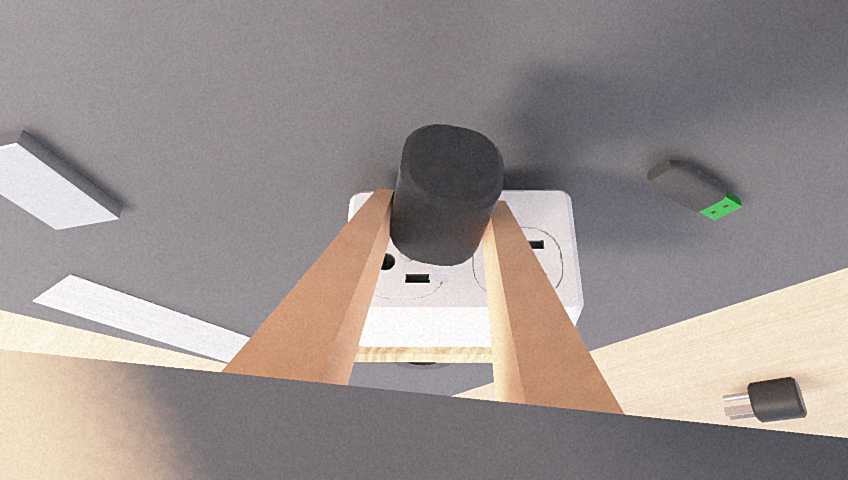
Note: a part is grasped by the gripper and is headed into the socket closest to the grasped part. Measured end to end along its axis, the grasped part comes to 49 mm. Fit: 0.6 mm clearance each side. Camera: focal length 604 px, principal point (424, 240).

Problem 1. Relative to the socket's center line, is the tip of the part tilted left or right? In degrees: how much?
left, 12°

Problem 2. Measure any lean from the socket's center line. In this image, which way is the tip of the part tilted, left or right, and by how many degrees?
Left, 12 degrees

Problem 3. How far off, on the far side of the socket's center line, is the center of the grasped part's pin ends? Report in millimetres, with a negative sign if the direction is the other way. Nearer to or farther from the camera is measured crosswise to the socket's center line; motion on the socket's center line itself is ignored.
-4.7

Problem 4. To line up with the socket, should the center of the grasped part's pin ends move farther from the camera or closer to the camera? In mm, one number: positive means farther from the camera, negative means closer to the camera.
4.7

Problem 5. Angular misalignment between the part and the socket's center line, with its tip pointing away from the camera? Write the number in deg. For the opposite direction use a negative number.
0

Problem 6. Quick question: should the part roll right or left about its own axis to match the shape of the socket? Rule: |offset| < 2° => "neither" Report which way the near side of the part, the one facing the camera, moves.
right

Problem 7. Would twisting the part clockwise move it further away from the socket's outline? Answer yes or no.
Yes

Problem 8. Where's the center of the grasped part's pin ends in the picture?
(424, 259)

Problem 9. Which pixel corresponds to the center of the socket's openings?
(403, 261)

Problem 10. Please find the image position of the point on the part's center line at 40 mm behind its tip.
(447, 183)

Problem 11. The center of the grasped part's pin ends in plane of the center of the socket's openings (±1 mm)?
no

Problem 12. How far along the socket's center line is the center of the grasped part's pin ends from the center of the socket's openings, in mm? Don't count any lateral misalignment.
7.8 mm

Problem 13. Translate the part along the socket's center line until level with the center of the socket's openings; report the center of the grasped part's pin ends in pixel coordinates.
(425, 271)

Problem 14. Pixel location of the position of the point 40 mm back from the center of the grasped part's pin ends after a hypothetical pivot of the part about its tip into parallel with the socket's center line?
(417, 186)

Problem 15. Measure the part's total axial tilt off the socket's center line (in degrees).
12°
